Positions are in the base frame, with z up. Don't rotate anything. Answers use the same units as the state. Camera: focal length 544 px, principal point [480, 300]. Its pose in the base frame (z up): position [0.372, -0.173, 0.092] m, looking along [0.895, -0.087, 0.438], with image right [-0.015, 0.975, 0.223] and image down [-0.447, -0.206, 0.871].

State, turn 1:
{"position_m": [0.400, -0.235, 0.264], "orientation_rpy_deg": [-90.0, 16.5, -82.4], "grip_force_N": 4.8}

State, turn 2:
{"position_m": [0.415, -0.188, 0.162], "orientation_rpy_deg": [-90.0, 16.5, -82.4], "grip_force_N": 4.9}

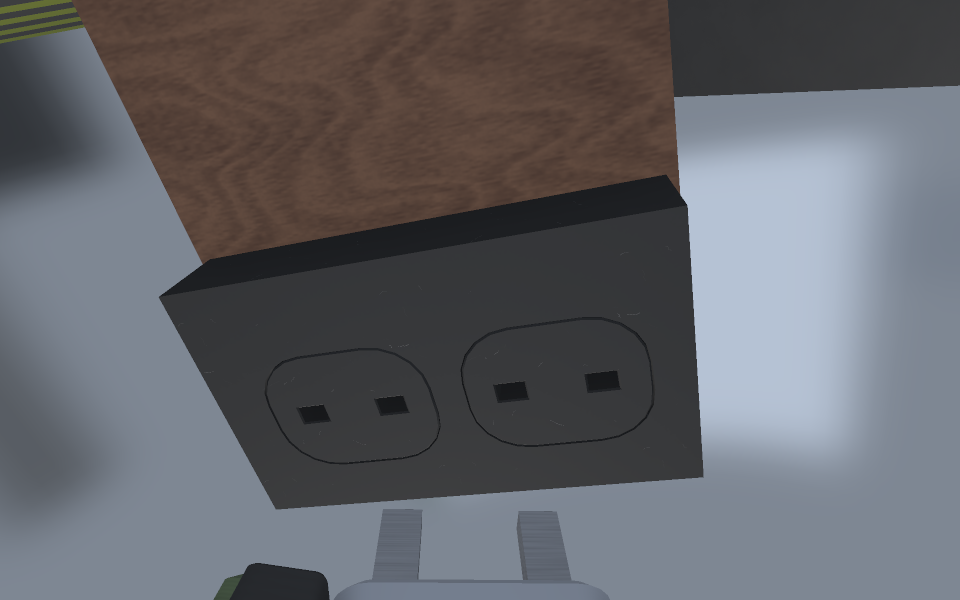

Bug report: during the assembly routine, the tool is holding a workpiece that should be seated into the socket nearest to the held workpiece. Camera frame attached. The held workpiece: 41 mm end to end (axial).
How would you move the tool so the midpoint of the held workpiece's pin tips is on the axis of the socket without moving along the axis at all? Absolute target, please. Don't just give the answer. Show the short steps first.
Now at [0.415, -0.188, 0.162]
Move by [-0.002, 0.013, 0.009]
x: 0.415 - 0.002 = 0.413
y: -0.188 + 0.013 = -0.175
z: 0.162 + 0.009 = 0.171
Final answer: [0.413, -0.175, 0.171]
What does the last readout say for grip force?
4.9 N
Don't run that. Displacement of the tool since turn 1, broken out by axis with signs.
[0.015, 0.047, -0.102]
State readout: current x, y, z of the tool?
[0.415, -0.188, 0.162]
